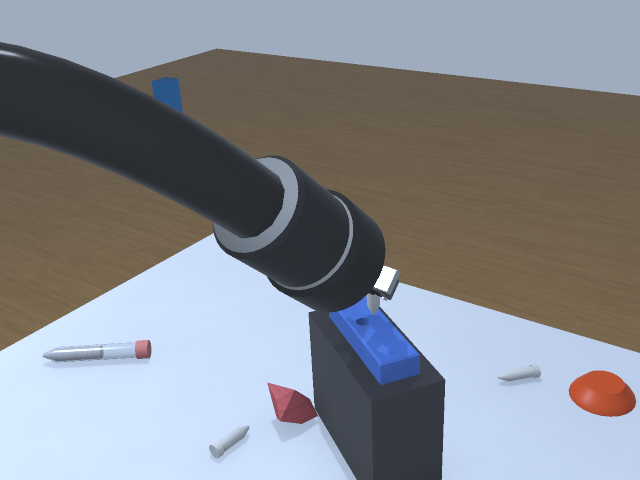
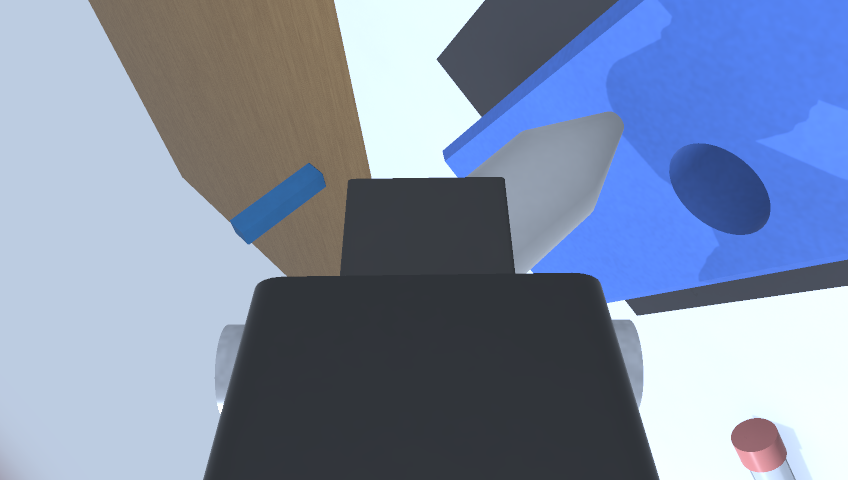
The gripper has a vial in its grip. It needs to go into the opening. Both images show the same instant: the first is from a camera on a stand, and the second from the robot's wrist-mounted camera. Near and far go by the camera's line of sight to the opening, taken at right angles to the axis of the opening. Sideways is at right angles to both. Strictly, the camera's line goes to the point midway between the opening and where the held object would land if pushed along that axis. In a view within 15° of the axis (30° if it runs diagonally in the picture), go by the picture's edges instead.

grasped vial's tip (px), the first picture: [373, 313]
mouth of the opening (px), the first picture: [362, 321]
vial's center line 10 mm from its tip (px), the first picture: [373, 303]
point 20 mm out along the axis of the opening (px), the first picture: [362, 299]
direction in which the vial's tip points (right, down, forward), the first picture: [0.05, 0.89, 0.44]
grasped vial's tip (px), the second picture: [613, 122]
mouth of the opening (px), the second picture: [717, 190]
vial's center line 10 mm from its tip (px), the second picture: [549, 177]
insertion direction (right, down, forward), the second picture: [0.72, -0.60, 0.36]
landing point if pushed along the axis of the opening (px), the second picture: [623, 113]
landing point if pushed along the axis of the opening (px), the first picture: [373, 315]

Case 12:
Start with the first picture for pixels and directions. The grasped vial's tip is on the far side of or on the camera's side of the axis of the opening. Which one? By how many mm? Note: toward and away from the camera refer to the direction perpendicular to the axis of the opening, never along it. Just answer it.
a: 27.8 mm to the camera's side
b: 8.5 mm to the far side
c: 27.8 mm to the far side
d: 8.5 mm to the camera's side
b

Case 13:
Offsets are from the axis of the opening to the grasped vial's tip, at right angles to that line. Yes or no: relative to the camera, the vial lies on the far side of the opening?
Yes

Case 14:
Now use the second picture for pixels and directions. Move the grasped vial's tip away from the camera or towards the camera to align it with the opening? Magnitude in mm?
1.7 mm towards

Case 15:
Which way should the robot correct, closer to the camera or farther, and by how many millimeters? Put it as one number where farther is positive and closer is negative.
-1.7 mm
